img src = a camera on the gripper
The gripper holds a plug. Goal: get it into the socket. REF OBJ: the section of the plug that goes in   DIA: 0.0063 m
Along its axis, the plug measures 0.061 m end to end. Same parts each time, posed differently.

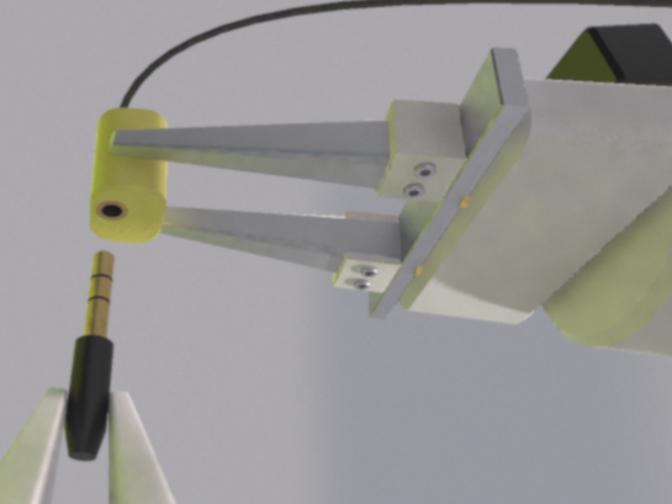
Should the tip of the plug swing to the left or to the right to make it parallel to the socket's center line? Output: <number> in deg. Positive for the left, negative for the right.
+2
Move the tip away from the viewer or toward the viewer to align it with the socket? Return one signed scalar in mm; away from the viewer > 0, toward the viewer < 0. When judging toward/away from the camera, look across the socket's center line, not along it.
+3.6
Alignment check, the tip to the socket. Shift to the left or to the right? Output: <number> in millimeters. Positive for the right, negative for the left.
+1.4

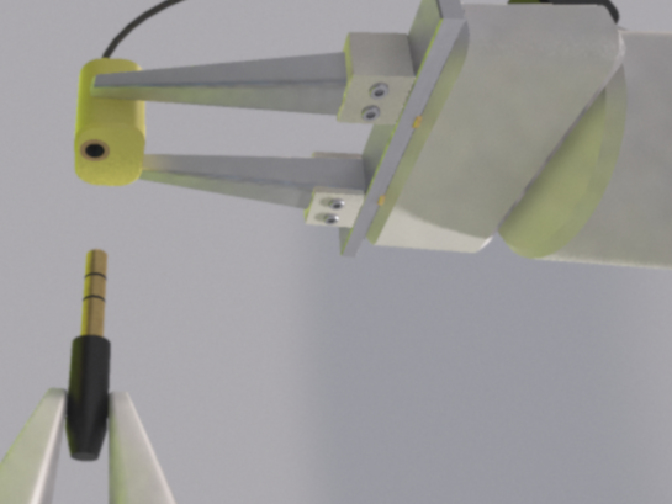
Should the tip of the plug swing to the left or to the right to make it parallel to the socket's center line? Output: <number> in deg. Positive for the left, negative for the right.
+1
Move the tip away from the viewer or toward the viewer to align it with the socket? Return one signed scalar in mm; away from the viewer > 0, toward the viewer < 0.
+2.5
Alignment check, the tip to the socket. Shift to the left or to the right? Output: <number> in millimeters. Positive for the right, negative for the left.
-2.1

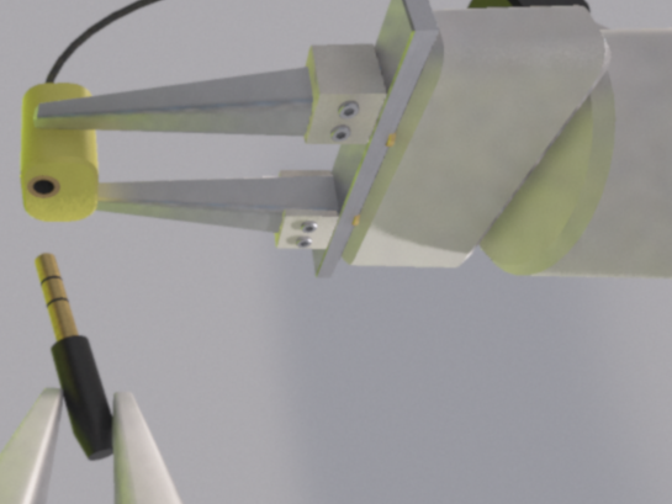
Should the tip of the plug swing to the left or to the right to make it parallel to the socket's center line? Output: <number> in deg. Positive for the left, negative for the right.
-13
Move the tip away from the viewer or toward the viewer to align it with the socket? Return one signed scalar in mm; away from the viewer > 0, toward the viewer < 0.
-5.0
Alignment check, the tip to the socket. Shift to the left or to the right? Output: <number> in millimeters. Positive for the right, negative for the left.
-0.1

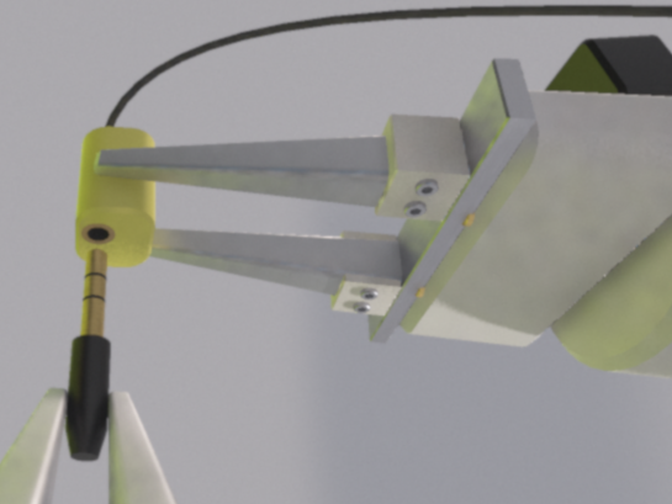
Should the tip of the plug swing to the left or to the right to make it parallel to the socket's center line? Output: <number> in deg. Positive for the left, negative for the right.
0
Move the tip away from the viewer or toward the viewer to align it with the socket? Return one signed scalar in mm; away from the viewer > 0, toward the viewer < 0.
0.0
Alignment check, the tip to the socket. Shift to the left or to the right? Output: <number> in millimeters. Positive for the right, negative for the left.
0.0

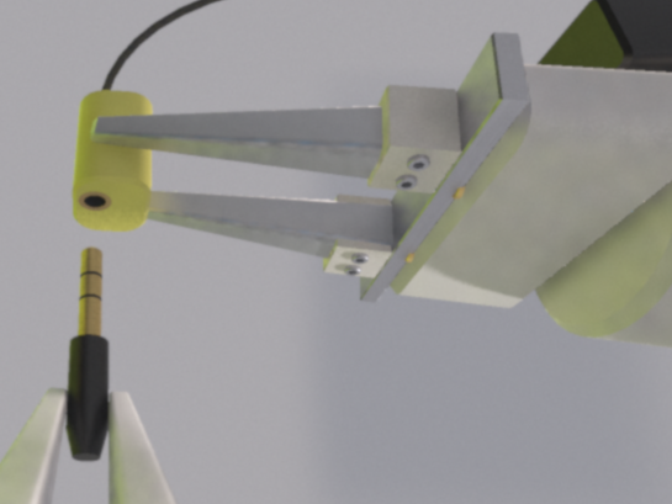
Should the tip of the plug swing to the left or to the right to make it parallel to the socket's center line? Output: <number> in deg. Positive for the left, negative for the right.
-2
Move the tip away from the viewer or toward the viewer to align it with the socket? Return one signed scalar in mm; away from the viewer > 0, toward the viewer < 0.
0.0
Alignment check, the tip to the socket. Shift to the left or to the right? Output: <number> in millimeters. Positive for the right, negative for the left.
0.0

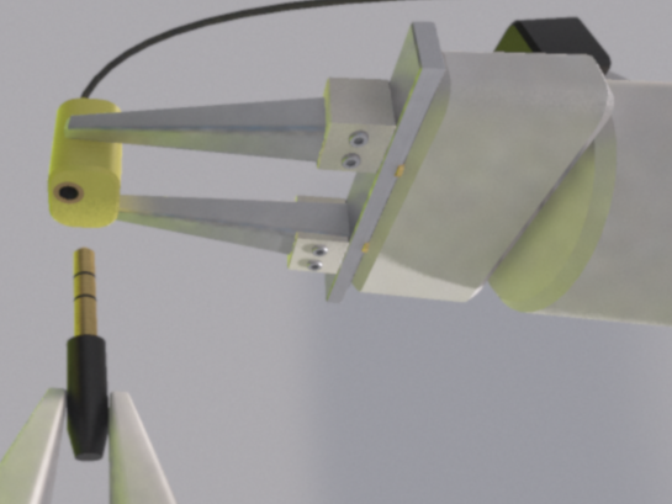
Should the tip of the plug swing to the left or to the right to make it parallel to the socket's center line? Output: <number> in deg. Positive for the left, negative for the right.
-5
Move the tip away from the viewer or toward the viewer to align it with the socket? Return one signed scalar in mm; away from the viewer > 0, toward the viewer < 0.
+5.6
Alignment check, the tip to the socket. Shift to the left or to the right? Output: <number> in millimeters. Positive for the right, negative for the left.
-6.3
